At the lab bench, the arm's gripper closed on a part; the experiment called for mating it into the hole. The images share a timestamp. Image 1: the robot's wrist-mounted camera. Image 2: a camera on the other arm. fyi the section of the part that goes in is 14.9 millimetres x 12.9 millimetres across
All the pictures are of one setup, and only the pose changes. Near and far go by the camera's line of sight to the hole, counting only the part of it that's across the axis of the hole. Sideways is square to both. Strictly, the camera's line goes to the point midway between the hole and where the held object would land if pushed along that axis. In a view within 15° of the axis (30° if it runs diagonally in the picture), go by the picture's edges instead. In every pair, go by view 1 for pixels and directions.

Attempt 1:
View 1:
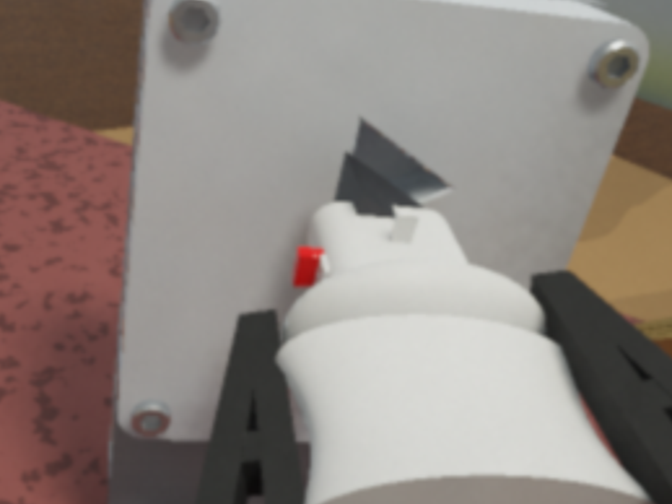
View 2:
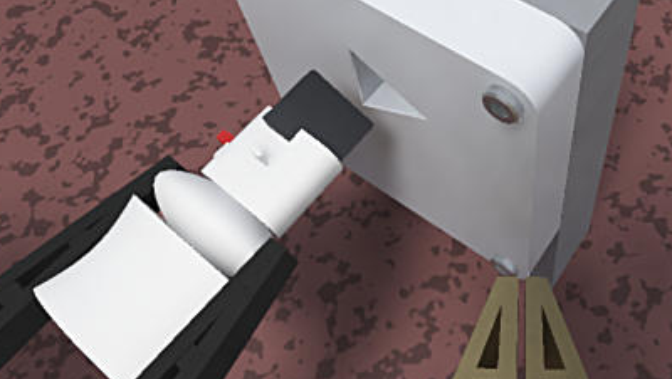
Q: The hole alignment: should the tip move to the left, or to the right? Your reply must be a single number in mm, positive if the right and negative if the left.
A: 3.4
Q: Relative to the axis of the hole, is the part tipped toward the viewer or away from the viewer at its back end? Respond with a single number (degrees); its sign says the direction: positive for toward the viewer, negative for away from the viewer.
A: -1
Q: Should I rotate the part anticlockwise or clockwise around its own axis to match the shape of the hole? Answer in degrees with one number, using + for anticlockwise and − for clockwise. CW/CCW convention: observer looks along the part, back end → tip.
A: -1
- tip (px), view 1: (363, 198)
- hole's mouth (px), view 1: (382, 183)
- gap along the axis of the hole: 5.3 mm

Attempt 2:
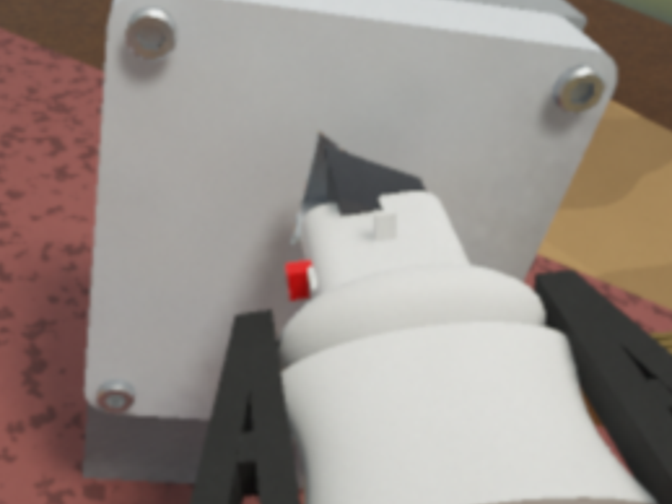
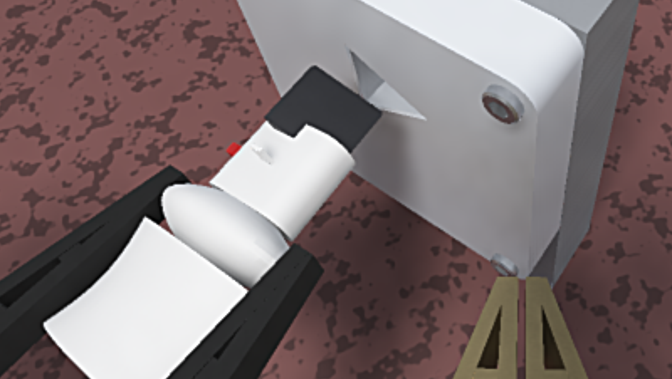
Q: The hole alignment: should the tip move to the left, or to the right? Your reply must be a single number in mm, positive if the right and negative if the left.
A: -2.6
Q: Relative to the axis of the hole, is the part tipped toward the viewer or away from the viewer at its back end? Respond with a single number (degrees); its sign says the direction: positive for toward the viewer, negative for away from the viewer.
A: -3
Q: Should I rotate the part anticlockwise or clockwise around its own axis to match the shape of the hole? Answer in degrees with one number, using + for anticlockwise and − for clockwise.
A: -16
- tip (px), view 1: (357, 184)
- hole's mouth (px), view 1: (341, 193)
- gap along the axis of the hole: 6.2 mm

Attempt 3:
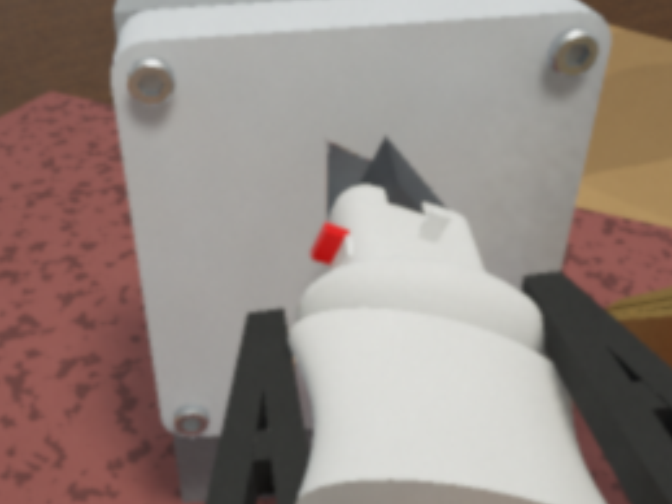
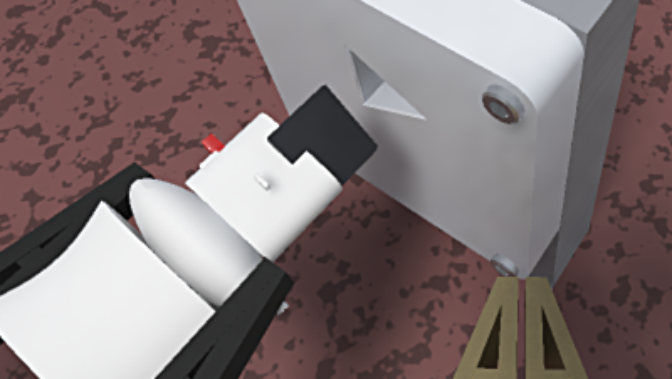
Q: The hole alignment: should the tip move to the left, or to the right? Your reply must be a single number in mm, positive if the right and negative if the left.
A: -4.1
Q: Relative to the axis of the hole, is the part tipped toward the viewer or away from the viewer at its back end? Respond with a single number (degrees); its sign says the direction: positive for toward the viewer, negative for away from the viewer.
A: -2
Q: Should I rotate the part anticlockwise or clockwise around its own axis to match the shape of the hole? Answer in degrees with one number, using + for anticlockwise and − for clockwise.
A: 22
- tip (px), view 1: (389, 186)
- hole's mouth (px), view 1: (361, 194)
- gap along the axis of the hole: 9.8 mm

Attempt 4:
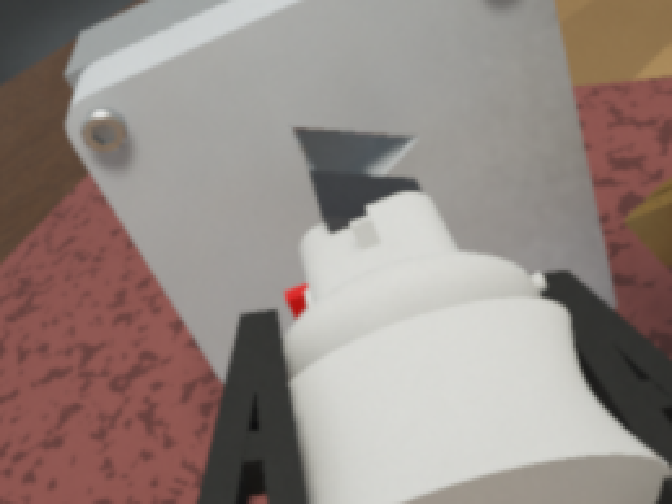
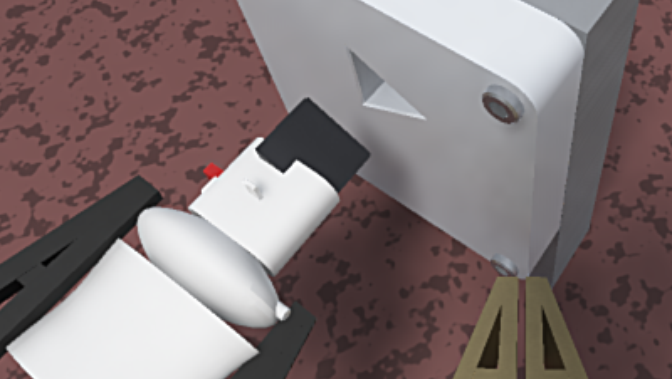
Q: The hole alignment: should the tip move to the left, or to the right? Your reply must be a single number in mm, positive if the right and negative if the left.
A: 0.5
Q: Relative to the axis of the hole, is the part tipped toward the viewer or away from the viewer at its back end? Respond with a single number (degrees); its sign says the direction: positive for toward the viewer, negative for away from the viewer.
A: 0
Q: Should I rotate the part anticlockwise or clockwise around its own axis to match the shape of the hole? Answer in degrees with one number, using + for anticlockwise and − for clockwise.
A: 0
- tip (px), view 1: (355, 199)
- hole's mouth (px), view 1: (347, 166)
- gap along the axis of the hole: 10.9 mm

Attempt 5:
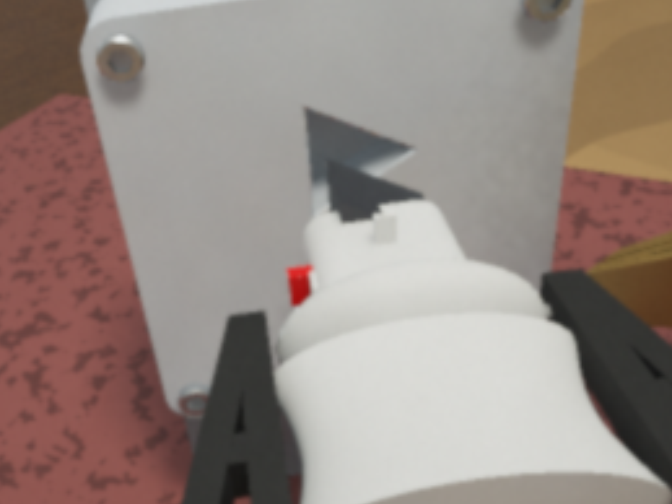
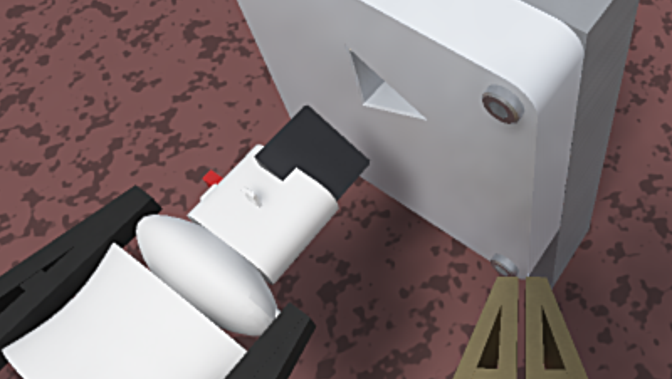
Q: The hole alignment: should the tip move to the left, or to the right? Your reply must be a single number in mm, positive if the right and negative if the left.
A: 0.0
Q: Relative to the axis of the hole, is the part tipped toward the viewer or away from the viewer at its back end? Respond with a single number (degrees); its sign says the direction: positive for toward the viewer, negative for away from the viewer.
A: 0
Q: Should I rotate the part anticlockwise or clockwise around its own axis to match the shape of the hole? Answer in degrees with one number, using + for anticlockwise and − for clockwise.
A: 0
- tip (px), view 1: (359, 199)
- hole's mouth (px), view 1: (344, 159)
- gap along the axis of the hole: 11.8 mm
